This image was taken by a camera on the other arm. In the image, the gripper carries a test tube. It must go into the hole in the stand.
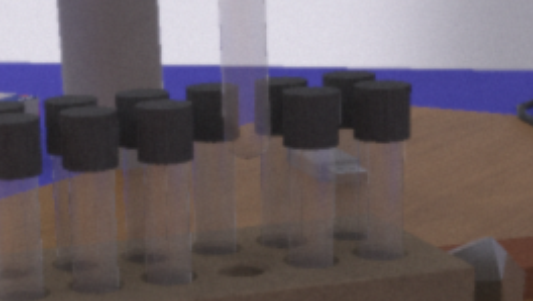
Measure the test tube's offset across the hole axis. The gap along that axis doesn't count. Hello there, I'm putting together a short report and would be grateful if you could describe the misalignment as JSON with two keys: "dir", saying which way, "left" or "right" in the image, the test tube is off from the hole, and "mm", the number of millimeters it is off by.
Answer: {"dir": "right", "mm": 1.9}

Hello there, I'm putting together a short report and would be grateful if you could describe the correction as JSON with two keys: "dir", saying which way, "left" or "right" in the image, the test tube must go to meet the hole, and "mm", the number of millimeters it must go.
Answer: {"dir": "left", "mm": 1.9}

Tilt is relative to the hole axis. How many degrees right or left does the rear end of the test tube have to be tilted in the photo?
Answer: 2° right.

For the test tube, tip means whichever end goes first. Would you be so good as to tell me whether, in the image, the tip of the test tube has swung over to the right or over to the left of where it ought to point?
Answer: It has swung 2° over to the right.

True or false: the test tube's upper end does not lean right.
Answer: true
